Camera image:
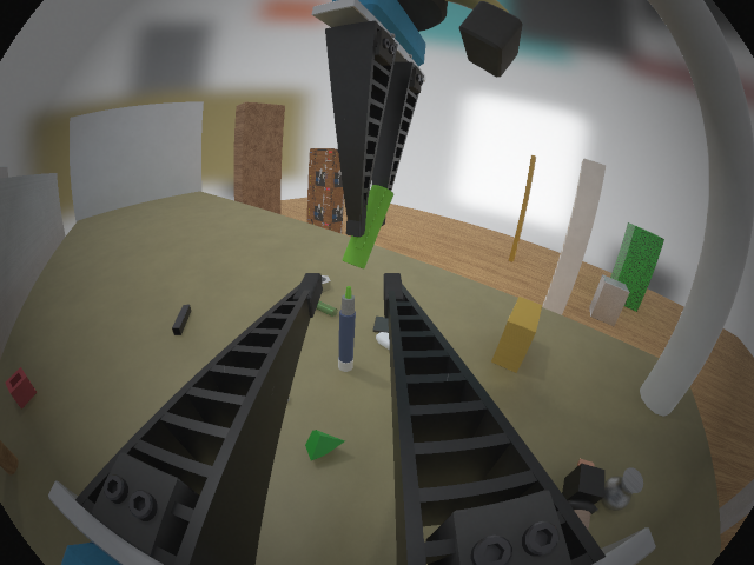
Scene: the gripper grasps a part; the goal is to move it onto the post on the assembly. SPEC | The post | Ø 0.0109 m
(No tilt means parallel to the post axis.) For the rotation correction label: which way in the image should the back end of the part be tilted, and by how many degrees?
Left, 18°
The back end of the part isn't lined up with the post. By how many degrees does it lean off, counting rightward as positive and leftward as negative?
+18°
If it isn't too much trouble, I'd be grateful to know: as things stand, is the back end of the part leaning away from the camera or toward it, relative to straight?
Away
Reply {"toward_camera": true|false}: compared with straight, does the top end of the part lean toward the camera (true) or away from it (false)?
{"toward_camera": false}
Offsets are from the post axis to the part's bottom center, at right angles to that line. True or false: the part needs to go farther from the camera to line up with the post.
True
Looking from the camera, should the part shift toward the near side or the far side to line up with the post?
Far side
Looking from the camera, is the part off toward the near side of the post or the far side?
Near side
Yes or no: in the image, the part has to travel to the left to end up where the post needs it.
Yes
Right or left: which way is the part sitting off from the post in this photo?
right
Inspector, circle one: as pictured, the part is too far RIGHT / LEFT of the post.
Right
